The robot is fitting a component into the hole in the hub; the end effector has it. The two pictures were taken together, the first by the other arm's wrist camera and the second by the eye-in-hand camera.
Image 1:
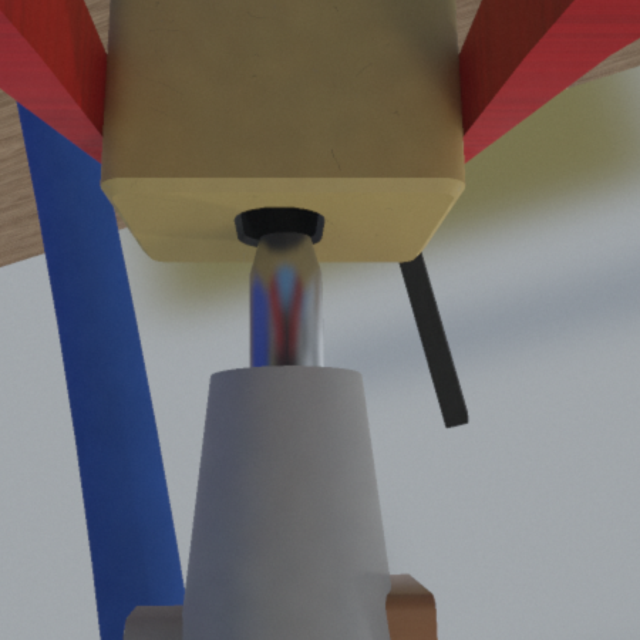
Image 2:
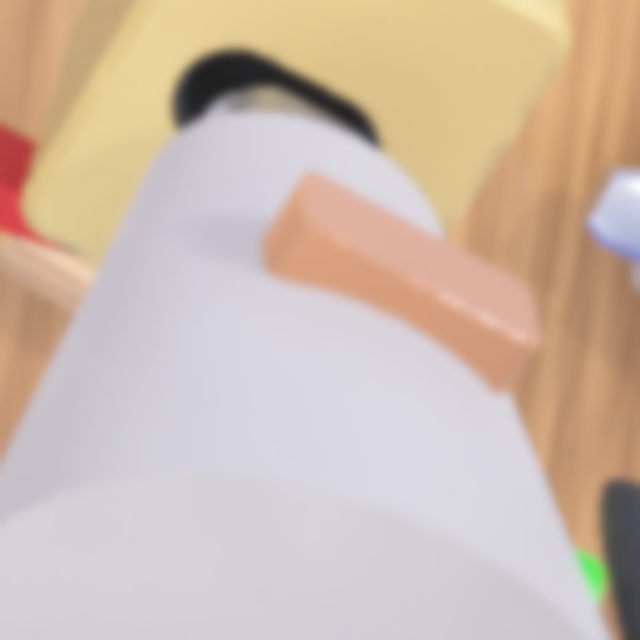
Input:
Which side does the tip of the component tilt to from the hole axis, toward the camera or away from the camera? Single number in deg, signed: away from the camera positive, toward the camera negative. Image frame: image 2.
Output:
0
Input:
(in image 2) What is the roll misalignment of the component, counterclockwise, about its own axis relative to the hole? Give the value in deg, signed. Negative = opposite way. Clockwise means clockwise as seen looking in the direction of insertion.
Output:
-1
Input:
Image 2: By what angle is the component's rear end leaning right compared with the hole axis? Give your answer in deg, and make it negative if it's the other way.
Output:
+1
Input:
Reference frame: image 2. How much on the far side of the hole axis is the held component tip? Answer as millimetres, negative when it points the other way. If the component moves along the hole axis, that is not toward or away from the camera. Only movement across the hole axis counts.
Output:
0
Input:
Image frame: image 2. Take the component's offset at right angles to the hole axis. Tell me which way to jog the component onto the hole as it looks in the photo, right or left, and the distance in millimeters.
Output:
Left, 2 millimeters
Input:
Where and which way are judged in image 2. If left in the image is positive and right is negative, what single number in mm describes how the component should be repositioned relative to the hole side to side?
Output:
+2 mm
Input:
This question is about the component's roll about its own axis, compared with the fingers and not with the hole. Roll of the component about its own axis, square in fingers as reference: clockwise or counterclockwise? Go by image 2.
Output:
Clockwise
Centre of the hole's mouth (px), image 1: (279, 229)
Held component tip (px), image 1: (284, 245)
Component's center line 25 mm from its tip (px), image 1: (286, 403)
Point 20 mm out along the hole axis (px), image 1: (279, 356)
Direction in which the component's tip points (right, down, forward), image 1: [-0.01, -0.98, 0.21]
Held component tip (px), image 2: (295, 138)
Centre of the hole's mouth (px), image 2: (275, 127)
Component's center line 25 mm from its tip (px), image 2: (295, 252)
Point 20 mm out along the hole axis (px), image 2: (272, 216)
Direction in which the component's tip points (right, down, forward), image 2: [0.00, -0.33, 0.94]
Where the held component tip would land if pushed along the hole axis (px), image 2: (295, 130)
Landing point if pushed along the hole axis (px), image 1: (284, 233)
